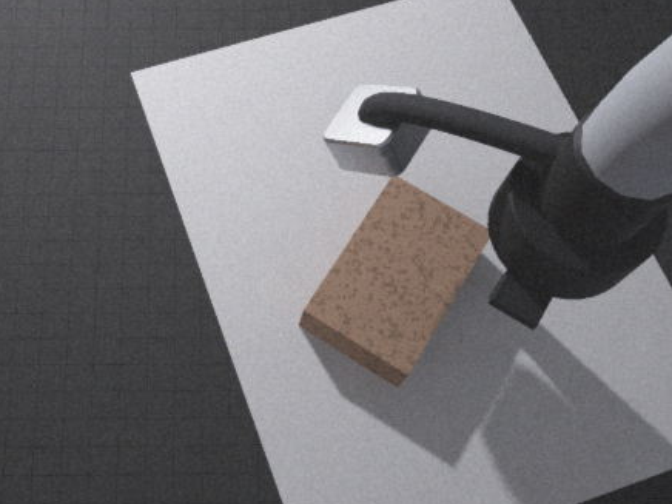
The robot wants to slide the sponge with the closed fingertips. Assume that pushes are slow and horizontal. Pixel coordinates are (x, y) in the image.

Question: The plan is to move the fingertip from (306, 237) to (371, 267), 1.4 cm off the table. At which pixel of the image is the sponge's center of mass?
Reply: (395, 278)

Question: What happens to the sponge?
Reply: It slides along with almost no turn.
